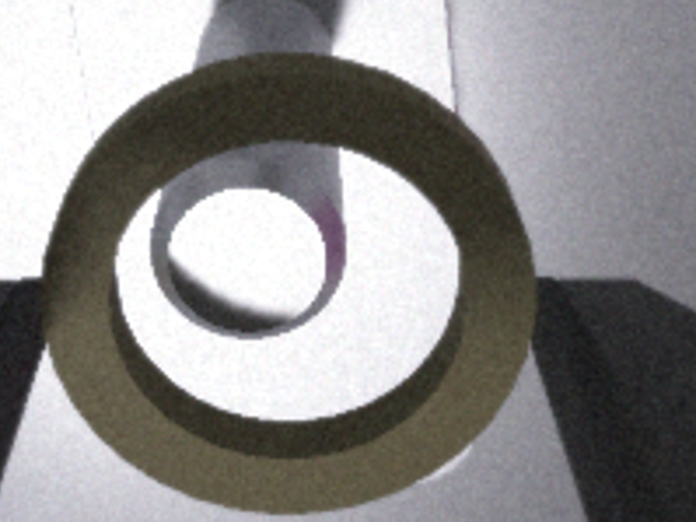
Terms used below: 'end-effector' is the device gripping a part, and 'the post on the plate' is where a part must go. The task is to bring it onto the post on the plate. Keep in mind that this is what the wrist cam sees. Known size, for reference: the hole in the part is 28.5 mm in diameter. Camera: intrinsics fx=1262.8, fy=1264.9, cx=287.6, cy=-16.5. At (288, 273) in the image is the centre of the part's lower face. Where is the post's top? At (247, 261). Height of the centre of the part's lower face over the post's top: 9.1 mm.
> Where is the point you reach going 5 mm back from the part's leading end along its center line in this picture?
(288, 305)
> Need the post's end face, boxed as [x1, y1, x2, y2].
[168, 189, 325, 332]
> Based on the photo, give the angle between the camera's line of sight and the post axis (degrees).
28°
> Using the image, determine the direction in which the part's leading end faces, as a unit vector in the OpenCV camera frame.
[0.00, -0.29, 0.96]
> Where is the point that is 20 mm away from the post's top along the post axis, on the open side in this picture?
(236, 388)
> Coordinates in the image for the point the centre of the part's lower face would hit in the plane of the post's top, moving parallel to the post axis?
(289, 224)
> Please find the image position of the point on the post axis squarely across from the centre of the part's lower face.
(242, 313)
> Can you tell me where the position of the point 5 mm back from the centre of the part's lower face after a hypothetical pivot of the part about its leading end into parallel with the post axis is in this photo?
(287, 304)
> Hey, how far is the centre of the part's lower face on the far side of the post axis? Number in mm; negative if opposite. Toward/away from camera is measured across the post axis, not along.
-4
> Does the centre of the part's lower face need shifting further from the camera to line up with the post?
Yes
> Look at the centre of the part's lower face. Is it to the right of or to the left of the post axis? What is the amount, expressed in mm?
Right, 4 mm
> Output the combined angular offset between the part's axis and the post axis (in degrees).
2°
